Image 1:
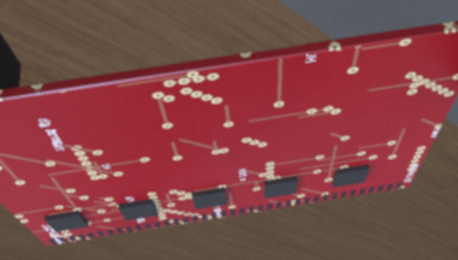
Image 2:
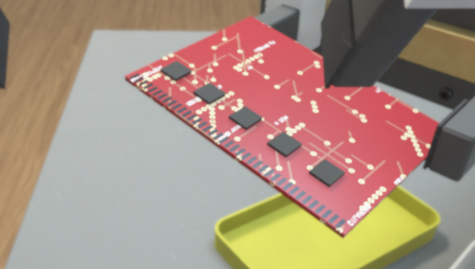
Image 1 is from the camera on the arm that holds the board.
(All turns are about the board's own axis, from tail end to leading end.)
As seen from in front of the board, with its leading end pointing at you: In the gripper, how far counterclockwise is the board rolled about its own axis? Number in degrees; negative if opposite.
-10
